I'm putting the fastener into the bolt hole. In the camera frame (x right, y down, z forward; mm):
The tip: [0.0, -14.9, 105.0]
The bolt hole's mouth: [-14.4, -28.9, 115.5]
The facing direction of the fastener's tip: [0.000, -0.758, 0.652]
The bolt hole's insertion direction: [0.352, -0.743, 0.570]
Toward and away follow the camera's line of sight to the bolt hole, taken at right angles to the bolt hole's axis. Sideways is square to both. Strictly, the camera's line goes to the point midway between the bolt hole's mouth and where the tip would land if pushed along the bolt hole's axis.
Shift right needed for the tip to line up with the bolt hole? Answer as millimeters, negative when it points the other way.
-17.6

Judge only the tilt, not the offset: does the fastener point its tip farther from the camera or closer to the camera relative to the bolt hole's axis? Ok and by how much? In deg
Farther, 12°

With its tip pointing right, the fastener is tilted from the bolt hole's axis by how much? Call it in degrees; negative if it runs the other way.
-17
